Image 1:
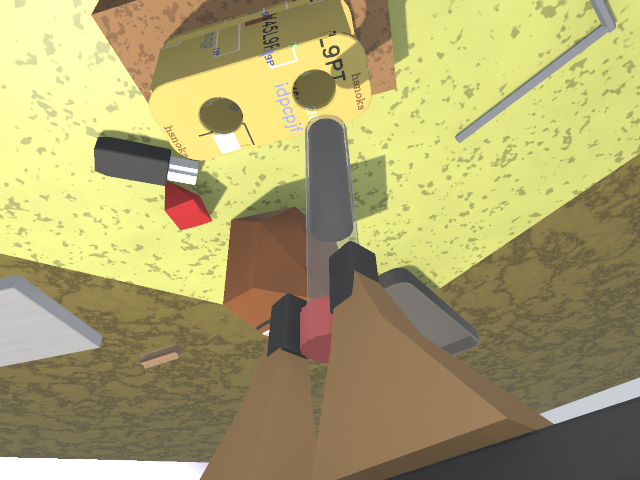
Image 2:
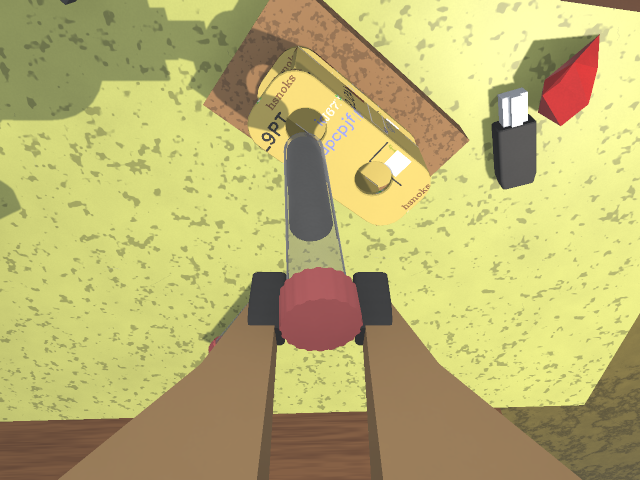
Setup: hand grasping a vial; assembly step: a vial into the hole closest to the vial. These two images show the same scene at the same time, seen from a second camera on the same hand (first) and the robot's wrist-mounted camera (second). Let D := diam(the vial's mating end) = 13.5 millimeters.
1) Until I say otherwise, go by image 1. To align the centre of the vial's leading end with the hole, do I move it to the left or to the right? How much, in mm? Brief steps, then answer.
Tip at (325, 130), hole at (314, 90)
Gap along the axis ≈ 21.8 mm
Pushed straight in, it lands at (318, 93)
Its miss has a component of 3.1 px to the right
Scale that way ≈ 2.81 px/mm
Offset = 3.1 / 2.81 = 1.1 mm
Answer: left, 1.1 mm

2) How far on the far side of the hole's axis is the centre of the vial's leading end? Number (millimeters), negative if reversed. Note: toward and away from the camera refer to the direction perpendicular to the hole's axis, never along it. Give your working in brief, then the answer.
Image 1: tip at (325, 130), hole at (314, 90)
Image 2: tip at (303, 149), hole at (305, 128)
Let g be the gap along the axis, d the offset away from image 1's camera, and s the offset to the right in image 1
s ≈ 1.1 mm
In image 1 it looks 12.5 mm out along the axis: 0.52 g + 0.85 d - 0.01 s = 12.5
In image 2 it looks 6.9 mm out along the axis: 0.39 g - 0.73 d - 0.56 s = 6.9
Solving: g = 21.8 mm, d = 1.4 mm
Answer: 1.4

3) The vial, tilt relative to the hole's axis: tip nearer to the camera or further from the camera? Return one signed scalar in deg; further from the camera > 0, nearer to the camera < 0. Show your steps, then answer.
If it were straight, the vial would be seen about 37° from end-on
It's seen about 38° from end-on
Its rear end leans 38 - 37 = 1° further from the camera, so its tip points nearer to the camera
Answer: -1

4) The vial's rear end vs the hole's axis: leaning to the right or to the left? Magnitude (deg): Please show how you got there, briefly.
Tip at (325, 130)
30 mm back along its center line: (329, 197)
If it were straight, that would be at (338, 194)
The difference has a component of 9.3 px to the left
At about 3.56 px/mm, that's 9.3 / 3.56 = 2.6 mm
Its rear end leans asin(2.6 / 30) = 5° that way, so its tip points to the right
Answer: left, 5°
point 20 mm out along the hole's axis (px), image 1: (321, 124)
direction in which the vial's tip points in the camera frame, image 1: [-0.03, -0.80, 0.61]
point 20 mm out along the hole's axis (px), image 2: (303, 151)
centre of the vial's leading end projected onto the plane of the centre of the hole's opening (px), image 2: (305, 124)

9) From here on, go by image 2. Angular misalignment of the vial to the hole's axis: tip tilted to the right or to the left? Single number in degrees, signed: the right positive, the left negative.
-5

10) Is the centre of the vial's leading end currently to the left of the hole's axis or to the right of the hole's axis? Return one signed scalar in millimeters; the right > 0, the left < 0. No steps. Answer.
-0.1
